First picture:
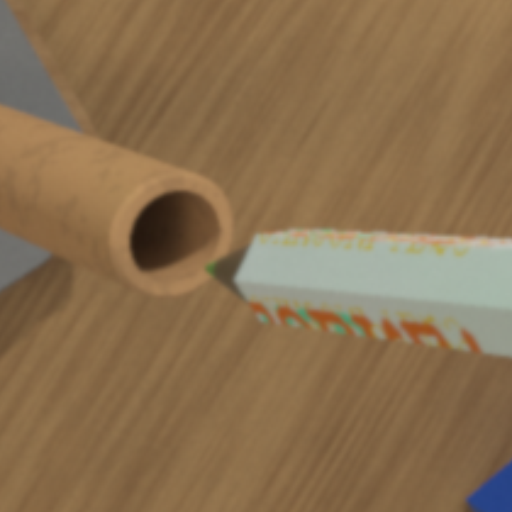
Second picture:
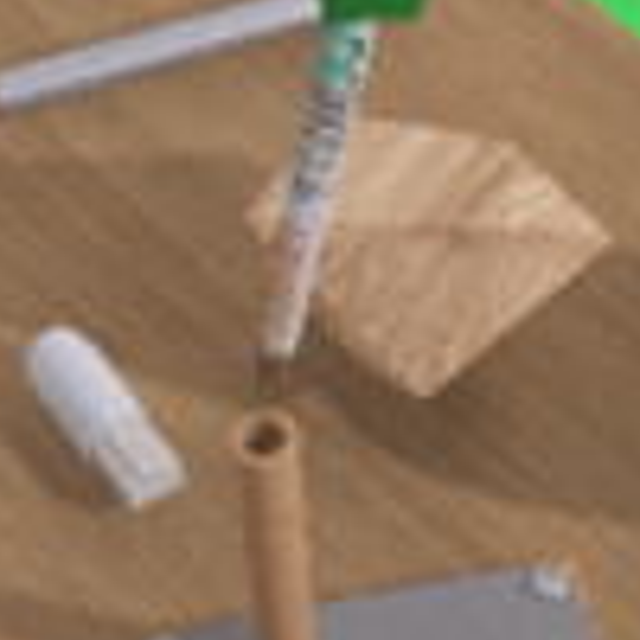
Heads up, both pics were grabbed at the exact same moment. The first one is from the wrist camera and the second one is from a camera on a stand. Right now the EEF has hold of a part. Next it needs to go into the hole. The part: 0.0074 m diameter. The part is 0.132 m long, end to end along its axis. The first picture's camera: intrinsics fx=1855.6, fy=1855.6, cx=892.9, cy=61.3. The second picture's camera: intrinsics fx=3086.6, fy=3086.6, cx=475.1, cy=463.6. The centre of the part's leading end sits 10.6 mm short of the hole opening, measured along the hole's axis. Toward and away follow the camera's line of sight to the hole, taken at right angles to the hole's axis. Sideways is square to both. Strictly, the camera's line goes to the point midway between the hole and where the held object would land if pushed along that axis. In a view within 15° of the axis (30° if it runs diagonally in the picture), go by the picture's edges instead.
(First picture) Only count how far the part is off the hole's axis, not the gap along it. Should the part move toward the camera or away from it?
away
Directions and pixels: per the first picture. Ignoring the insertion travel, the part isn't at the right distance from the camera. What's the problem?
It's too close to the camera.
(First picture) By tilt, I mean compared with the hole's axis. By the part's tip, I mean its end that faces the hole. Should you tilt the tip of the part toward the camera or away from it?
toward
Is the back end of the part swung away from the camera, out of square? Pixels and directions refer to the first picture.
No
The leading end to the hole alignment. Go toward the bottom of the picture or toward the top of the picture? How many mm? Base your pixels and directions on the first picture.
1 mm up
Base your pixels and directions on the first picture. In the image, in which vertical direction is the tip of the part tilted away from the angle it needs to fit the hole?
Down
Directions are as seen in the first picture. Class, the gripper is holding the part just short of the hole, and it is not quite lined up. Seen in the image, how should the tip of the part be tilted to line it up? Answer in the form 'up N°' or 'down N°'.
up 7°
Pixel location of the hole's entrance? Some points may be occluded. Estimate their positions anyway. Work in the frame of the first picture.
[175, 236]
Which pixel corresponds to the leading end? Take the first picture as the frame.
[209, 268]
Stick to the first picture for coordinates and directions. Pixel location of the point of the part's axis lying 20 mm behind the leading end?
[318, 278]
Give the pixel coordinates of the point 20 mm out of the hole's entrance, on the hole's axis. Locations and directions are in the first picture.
[296, 285]
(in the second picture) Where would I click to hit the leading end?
[263, 390]
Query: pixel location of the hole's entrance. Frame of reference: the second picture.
[263, 437]
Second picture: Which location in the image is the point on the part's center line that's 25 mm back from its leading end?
[284, 298]
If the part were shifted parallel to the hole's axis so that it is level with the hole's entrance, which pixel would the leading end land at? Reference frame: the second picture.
[266, 425]
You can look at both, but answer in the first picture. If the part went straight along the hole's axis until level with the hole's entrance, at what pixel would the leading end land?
[148, 242]
